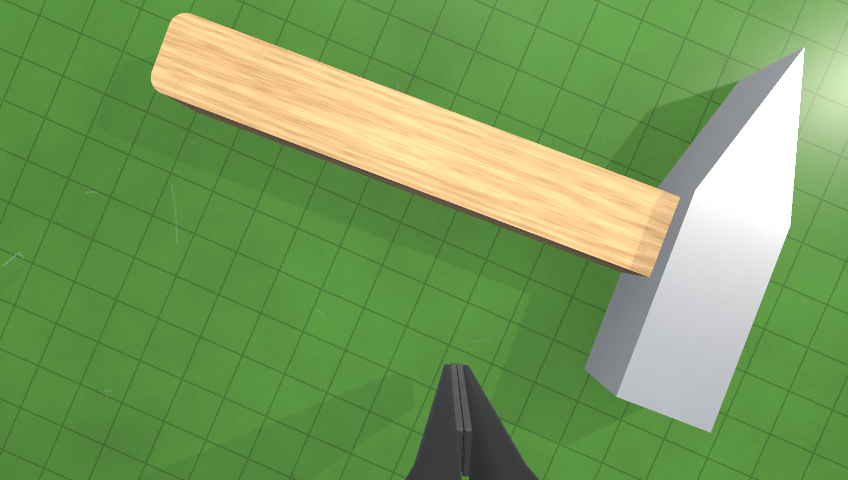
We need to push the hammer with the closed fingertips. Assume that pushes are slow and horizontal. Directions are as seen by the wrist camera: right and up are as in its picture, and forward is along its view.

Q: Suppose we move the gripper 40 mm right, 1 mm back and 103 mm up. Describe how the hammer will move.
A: It slides, and turns clockwise by about 45° (seen from above).

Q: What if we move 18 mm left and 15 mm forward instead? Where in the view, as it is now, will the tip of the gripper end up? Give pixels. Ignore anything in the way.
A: [404, 368]

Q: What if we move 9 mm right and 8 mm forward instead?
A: [479, 374]
